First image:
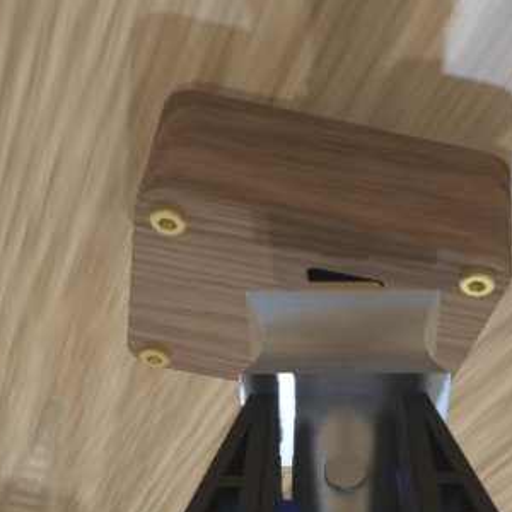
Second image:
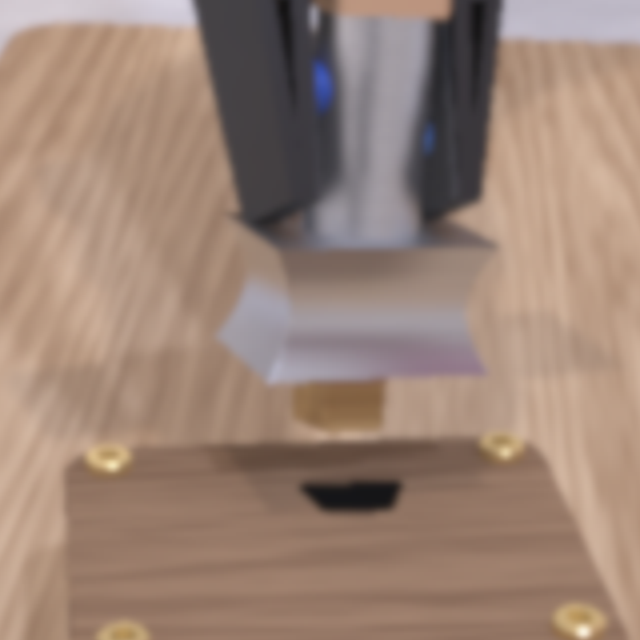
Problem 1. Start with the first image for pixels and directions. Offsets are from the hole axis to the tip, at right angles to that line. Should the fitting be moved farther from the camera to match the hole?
Yes
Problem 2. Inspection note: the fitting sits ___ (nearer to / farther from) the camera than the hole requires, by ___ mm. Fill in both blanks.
Nearer to, 6.3 mm
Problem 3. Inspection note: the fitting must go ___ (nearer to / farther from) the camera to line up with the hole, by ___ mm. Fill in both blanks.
Farther from, 6.3 mm
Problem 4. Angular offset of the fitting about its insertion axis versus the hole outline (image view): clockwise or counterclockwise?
counterclockwise
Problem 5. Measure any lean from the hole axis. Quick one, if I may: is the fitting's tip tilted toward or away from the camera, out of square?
Away
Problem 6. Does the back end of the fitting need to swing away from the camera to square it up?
Yes
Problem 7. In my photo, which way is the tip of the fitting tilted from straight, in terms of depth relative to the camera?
Away from the camera
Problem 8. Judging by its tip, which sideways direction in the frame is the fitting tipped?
Left
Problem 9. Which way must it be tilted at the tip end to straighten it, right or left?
right
